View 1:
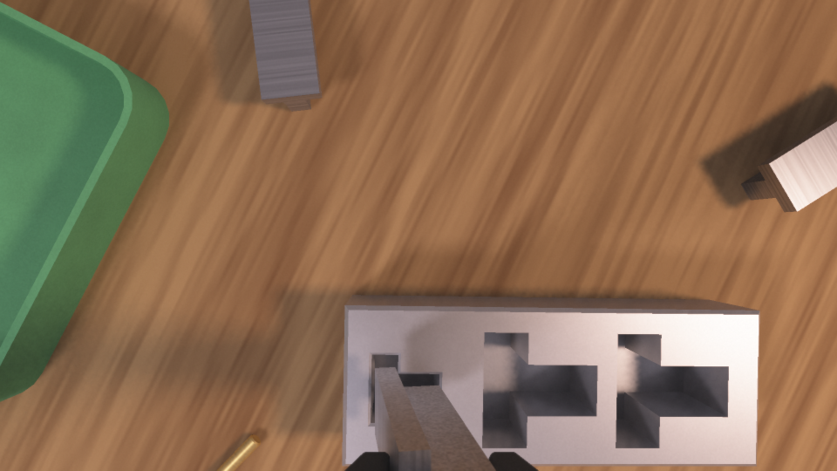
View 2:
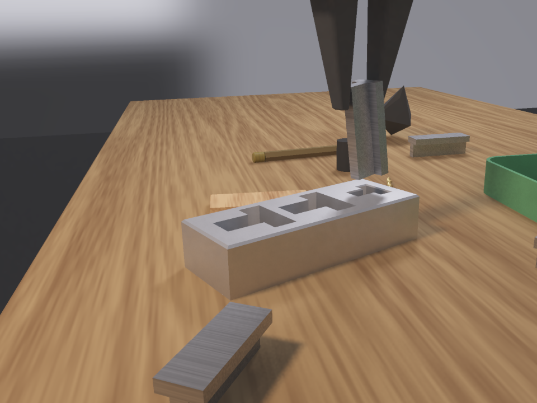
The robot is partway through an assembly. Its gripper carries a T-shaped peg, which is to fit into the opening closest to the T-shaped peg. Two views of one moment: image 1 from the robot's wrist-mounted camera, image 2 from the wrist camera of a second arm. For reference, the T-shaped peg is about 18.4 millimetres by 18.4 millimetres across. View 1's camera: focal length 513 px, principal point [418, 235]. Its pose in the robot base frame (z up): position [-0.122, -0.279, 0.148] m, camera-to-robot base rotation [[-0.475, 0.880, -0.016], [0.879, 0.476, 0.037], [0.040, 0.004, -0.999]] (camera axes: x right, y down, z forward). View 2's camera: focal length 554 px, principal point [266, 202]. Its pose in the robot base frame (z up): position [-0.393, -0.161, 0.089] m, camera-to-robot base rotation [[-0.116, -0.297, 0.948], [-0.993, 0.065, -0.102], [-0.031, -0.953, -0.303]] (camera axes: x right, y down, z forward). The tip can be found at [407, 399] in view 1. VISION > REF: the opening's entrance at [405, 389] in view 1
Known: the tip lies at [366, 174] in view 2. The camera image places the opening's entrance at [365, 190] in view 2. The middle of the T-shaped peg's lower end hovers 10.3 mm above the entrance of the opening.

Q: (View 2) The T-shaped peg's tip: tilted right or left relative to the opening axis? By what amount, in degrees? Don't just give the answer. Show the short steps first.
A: Tip at [366, 174]
50 mm back along its center line: [359, 90]
If it were straight, that would be at [368, 89]
The difference has a component of 8.5 px left
At about 1.79 px/mm, that's 8.5 / 1.79 = 4.7 mm
Its tail end leans asin(4.7 / 50) = 5° that way, so its tip points right
Answer: right, 5°
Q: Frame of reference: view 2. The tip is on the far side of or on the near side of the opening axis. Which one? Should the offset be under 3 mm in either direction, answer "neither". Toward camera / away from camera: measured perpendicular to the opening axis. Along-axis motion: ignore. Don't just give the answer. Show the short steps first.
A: View 2: tip at [366, 174], opening at [365, 190]
View 1: tip at [407, 399], opening at [405, 389]
Let g be the gap along the axis, d the offset away from view 2's camera, and s the offset to the right in view 2
s ≈ 0.1 mm
In view 2 it looks 9.7 mm out along the axis: 0.96 g + 0.28 d = 9.7
In view 1 it looks 0.5 mm across the axis (right is positive): -0.74 d - 0.67 s = 0.5
Solving: g = 10.3 mm, d = -0.8 mm
Answer: neither
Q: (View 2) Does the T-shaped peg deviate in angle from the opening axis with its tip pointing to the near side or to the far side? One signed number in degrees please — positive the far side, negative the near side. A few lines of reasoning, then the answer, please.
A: If it were straight, the T-shaped peg would be seen about 75° from end-on
It's seen about 71° from end-on
Its tail end leans 75 - 71 = 4° to the near side, so its tip points to the far side
Answer: 4
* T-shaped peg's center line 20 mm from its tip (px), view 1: [418, 426]
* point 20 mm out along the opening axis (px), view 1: [406, 412]
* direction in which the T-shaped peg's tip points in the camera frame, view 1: [-0.16, -0.02, 0.99]
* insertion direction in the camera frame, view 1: [-0.04, 0.00, 1.00]
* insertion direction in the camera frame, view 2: [0.03, 0.95, 0.30]
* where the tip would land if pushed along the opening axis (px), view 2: [365, 191]
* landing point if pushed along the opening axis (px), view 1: [406, 388]
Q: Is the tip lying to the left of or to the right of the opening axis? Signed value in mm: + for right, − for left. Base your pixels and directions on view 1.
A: 0.5
